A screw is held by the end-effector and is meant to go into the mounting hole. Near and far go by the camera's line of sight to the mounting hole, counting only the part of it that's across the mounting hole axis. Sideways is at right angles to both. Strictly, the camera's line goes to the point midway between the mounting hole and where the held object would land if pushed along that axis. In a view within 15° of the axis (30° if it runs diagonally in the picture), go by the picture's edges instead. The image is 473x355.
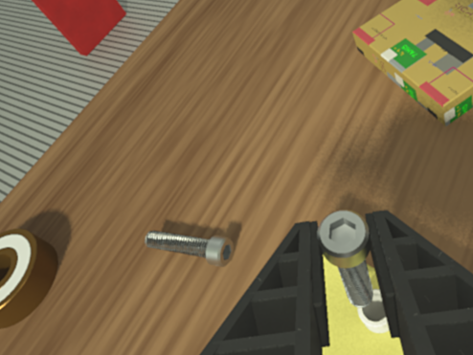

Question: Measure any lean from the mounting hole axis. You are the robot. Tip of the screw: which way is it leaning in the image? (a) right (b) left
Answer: b
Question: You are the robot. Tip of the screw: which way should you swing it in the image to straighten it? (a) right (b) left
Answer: a
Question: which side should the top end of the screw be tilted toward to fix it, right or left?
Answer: left
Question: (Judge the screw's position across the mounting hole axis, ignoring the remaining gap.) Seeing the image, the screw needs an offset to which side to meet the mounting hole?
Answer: The right
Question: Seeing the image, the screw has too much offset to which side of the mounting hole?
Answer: The left
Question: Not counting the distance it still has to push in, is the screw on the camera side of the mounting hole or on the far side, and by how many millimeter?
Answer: On the far side, 3.6 mm.
